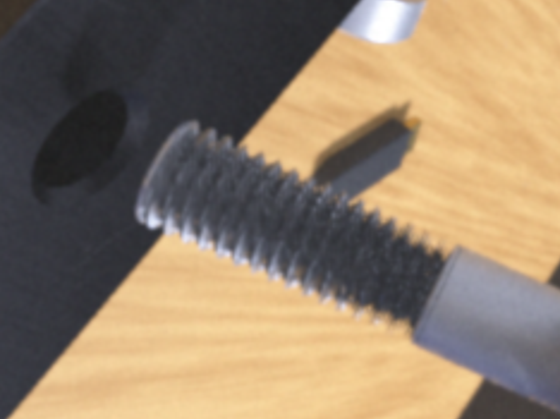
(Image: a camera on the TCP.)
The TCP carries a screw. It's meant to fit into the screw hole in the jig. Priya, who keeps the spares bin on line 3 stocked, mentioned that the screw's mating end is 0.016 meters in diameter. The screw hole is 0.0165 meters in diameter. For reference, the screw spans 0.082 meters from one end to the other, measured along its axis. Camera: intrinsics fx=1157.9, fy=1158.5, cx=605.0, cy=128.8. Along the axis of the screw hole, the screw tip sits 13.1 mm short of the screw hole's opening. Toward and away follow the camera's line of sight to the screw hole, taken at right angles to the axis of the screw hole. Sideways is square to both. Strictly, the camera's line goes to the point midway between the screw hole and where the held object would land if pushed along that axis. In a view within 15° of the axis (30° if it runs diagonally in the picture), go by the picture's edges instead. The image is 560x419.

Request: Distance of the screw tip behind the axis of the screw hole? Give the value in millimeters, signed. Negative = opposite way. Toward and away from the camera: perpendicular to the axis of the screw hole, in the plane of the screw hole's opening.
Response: -3.5
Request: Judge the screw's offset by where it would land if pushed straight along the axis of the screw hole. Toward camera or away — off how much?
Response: 3.5 mm toward the camera.
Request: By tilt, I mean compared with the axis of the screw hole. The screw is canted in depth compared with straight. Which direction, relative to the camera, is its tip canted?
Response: Toward the camera
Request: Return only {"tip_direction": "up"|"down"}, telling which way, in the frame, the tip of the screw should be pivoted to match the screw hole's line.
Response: {"tip_direction": "up"}
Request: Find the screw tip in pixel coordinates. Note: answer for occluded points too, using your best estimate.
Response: (164, 169)
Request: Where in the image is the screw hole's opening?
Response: (92, 147)
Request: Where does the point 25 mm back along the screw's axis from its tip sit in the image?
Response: (329, 245)
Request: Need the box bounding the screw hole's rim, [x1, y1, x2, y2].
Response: [43, 98, 137, 195]
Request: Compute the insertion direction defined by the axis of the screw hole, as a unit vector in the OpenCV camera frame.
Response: [-0.82, -0.53, 0.23]
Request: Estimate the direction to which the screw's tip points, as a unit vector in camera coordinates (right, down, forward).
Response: [-0.90, -0.43, -0.06]
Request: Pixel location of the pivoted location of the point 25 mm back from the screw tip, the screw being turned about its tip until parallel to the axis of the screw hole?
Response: (300, 269)
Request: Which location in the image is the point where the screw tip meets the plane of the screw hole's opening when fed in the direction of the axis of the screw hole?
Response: (97, 120)
